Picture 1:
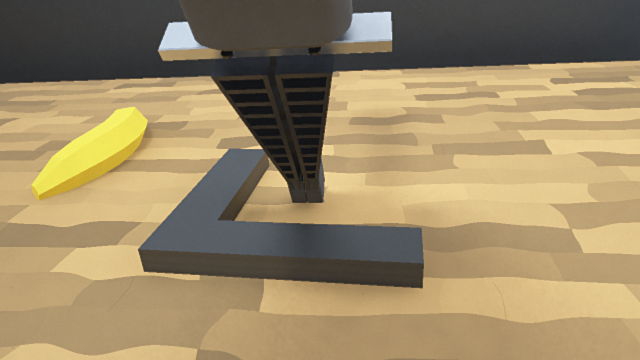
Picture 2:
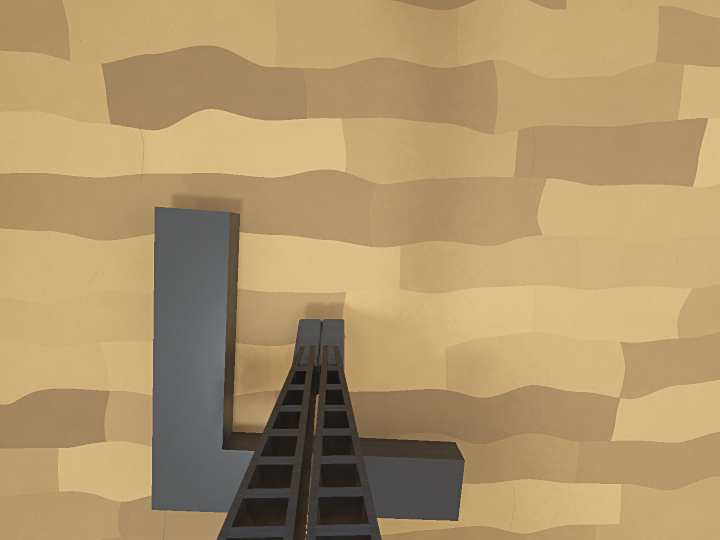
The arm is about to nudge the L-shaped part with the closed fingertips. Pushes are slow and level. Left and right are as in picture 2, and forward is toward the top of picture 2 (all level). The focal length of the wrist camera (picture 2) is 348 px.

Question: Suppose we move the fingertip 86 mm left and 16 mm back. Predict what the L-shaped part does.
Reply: It slides, and turns counterclockwise by about 25° (seen from above).

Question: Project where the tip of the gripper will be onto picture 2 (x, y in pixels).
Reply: (117, 372)
